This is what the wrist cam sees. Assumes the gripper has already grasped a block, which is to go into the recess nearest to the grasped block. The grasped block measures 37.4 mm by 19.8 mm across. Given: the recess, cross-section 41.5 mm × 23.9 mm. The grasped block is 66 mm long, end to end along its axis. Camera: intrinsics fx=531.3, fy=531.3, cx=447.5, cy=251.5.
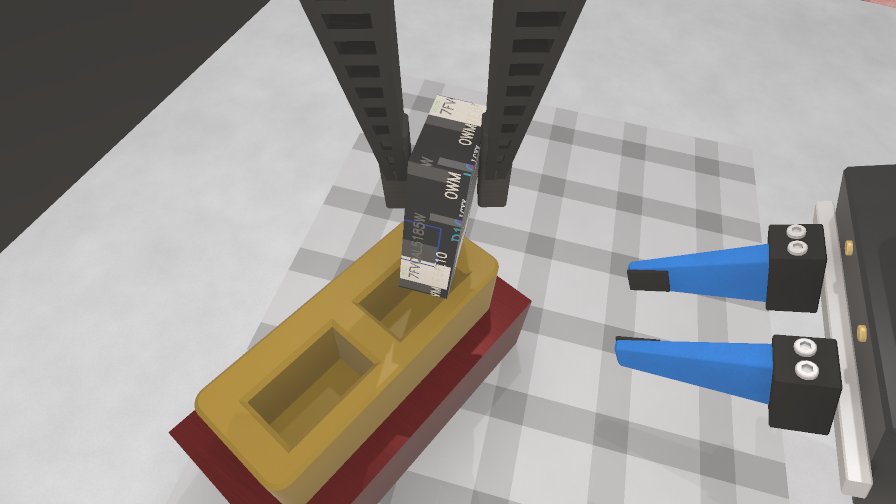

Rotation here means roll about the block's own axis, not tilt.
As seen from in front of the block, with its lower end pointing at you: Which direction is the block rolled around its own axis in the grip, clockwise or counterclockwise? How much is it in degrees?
Counterclockwise, 14°
